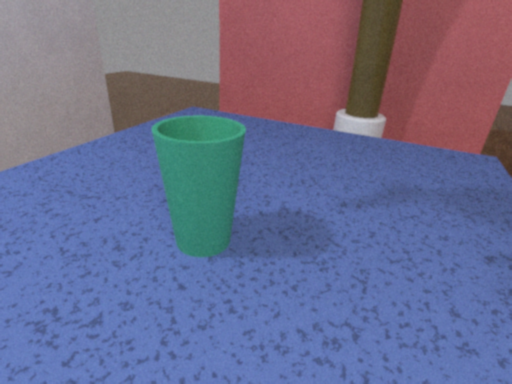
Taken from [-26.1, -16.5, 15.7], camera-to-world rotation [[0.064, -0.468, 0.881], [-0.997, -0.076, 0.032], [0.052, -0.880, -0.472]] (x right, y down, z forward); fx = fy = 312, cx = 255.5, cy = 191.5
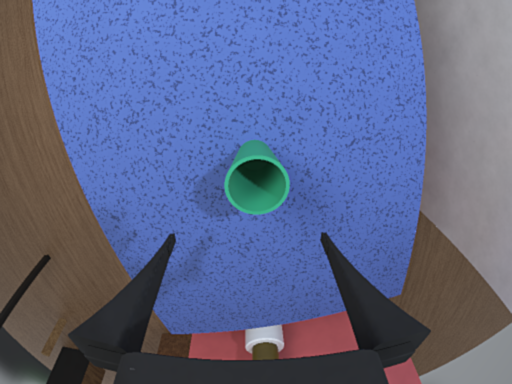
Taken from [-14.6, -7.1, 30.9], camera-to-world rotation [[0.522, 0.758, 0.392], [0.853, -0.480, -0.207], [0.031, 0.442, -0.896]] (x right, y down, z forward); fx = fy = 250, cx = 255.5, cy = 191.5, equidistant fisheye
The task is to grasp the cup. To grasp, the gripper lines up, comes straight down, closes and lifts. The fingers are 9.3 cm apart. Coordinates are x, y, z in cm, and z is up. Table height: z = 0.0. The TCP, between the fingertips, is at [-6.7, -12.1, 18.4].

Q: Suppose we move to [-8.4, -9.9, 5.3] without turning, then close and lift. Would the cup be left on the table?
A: Yes.

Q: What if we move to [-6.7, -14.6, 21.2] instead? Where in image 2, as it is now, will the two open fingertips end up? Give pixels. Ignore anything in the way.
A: [136, 280] and [292, 284]

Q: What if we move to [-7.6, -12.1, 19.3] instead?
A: [162, 235] and [318, 235]

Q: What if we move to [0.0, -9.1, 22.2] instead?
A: [273, 326] and [403, 308]

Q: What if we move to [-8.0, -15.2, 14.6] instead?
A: [149, 213] and [265, 213]
